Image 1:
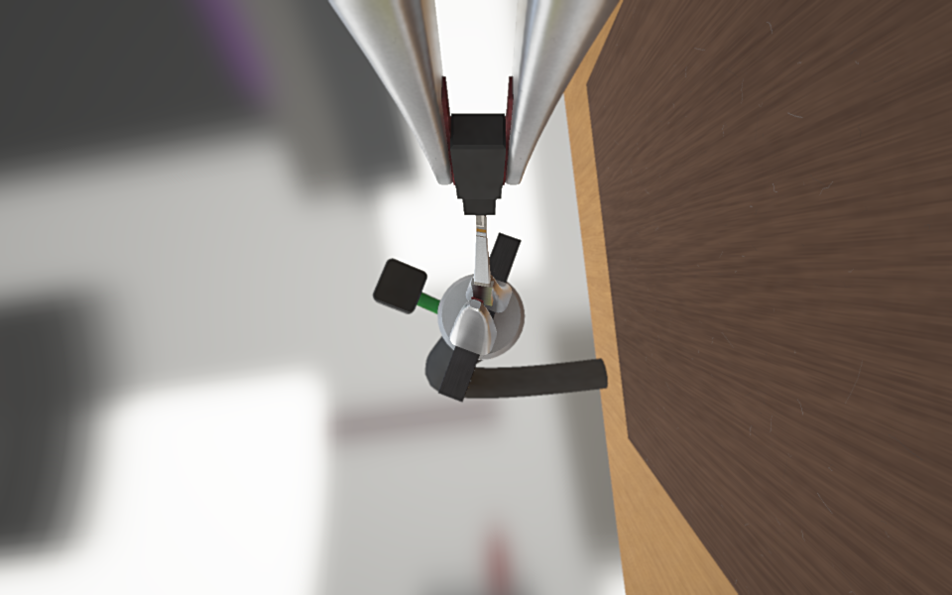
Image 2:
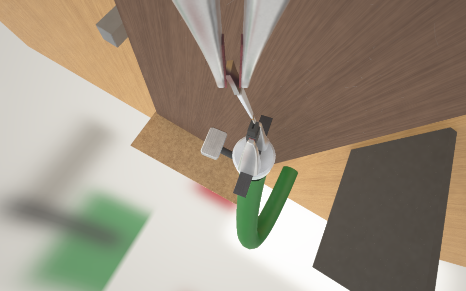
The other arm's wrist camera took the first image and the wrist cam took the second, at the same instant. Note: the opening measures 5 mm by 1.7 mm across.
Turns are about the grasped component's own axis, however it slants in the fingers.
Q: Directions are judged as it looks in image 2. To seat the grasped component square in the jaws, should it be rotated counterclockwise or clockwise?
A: counterclockwise
